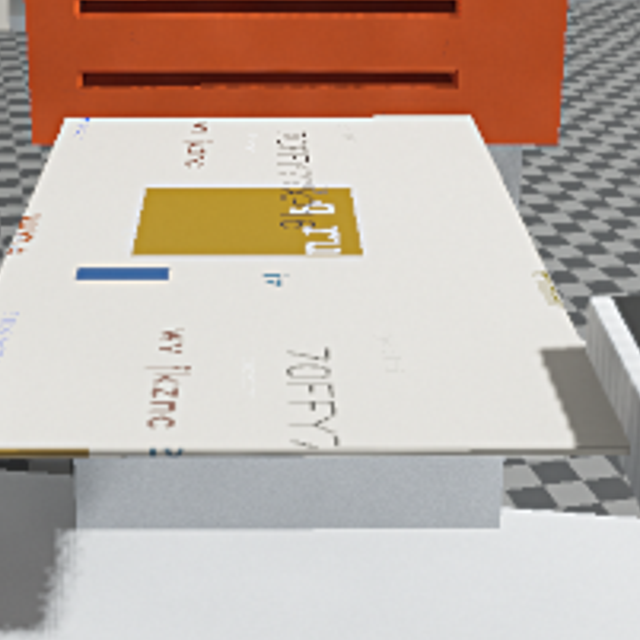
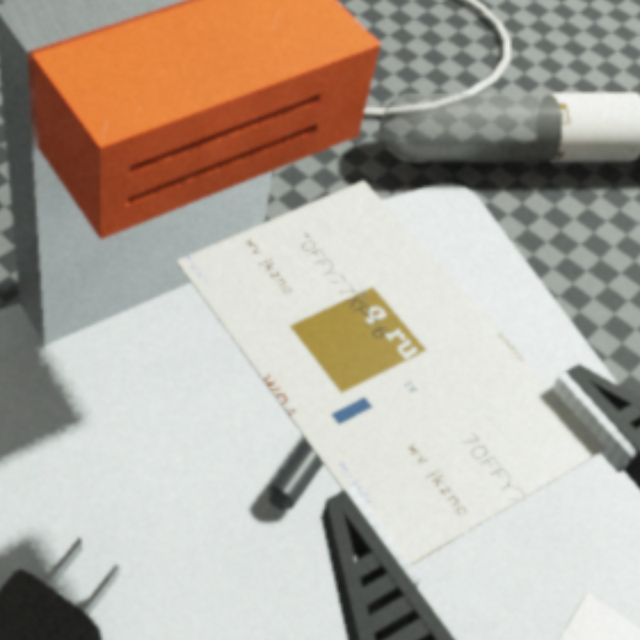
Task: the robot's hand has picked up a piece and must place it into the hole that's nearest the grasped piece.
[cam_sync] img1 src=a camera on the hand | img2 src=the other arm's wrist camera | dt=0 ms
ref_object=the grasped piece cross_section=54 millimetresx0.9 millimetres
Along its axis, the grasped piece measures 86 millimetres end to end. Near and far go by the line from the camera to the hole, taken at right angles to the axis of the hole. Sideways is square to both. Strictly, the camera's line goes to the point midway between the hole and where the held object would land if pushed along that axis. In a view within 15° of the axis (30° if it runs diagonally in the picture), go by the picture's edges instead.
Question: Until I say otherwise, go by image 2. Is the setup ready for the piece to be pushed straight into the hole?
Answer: Yes. It's lined up and straight, so slide it straight in.
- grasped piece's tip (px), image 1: (268, 120)
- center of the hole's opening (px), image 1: (268, 79)
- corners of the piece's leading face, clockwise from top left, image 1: (77, 117), (460, 116), (460, 122), (77, 123)
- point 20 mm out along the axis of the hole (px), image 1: (268, 119)
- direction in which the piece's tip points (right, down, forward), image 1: [-0.01, -0.31, 0.95]
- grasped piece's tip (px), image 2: (273, 220)
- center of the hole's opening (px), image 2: (225, 163)
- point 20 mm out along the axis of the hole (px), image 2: (269, 216)
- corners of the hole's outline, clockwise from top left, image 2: (130, 198), (315, 125), (314, 131), (130, 203)
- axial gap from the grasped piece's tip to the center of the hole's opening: 21.8 mm
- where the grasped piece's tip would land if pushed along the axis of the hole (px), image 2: (225, 162)
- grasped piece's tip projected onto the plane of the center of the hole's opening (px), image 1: (268, 76)
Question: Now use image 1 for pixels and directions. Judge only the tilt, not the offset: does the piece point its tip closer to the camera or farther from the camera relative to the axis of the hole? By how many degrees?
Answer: 0°
